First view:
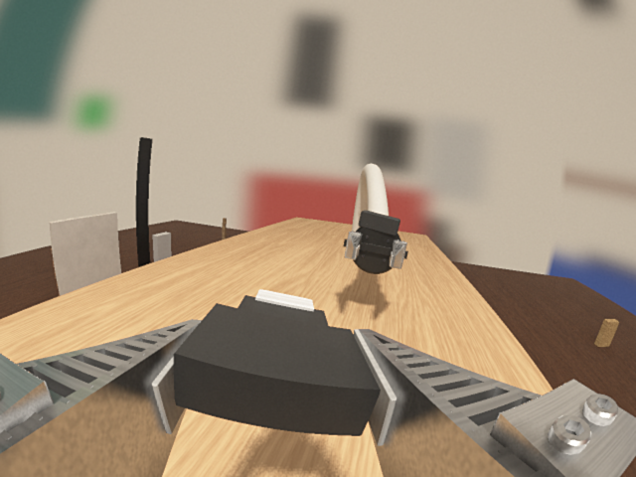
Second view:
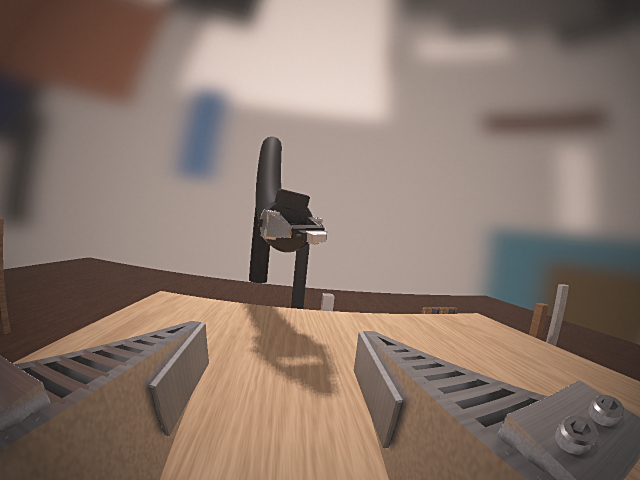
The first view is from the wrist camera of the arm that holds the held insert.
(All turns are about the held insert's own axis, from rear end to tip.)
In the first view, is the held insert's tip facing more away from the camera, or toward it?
Away

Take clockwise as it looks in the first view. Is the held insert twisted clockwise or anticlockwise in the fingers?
Clockwise

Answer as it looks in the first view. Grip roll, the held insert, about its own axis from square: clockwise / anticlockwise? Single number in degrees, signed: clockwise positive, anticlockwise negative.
9

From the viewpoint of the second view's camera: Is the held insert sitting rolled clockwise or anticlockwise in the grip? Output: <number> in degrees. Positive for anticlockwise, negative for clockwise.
9
